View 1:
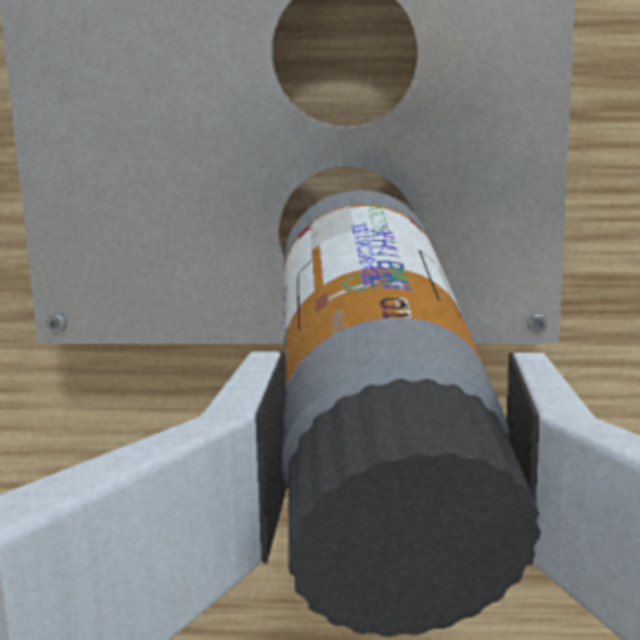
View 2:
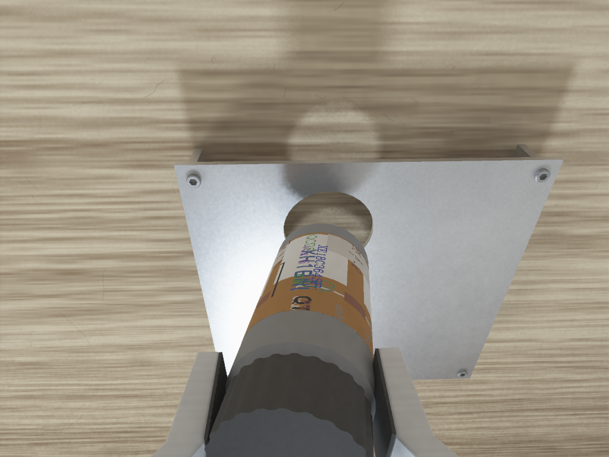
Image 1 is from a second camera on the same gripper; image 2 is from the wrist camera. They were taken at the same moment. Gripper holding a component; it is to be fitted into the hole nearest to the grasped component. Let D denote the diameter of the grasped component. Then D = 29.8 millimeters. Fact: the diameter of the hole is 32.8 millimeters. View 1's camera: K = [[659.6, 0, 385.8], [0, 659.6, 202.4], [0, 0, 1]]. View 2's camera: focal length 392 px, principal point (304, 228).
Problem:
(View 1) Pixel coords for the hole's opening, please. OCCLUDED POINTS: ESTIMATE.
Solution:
(347, 235)
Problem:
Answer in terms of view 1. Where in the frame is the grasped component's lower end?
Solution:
(356, 252)
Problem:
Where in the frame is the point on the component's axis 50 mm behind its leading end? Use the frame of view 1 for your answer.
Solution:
(390, 418)
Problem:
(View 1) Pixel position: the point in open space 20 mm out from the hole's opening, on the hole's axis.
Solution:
(340, 258)
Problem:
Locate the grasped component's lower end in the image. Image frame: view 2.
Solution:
(322, 262)
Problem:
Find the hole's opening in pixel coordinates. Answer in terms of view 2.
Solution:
(328, 230)
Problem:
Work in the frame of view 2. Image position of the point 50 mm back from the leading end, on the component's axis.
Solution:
(303, 374)
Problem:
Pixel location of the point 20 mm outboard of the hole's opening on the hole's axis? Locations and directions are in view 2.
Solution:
(333, 267)
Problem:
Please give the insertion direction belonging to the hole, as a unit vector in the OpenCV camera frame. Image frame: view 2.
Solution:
[-0.03, -0.59, 0.80]
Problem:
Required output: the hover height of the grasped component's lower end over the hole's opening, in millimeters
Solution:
17 mm
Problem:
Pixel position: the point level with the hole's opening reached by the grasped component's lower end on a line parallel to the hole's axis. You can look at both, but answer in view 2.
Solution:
(319, 231)
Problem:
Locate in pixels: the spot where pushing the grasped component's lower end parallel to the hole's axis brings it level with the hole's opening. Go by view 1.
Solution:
(361, 233)
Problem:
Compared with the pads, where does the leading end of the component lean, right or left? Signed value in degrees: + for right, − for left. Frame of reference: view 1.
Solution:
-8
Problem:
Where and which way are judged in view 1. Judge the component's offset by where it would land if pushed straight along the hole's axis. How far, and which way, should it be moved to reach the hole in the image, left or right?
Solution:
3 mm left
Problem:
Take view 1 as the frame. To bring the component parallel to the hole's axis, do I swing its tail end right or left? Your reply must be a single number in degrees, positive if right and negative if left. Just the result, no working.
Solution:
-9
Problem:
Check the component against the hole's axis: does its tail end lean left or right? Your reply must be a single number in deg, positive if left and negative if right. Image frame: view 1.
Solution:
-9
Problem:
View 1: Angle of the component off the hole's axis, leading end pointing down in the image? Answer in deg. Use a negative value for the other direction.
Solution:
-12
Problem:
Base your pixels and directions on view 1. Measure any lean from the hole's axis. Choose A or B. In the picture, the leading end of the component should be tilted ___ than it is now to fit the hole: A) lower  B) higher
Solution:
A
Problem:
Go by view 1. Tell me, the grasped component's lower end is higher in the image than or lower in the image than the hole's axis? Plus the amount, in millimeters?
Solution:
0 mm
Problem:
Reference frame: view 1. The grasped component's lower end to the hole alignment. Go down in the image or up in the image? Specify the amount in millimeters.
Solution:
0 mm
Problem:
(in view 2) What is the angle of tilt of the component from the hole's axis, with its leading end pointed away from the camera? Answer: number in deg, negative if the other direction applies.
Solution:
13
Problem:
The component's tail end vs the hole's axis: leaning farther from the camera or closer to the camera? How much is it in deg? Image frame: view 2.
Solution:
Closer, 13°
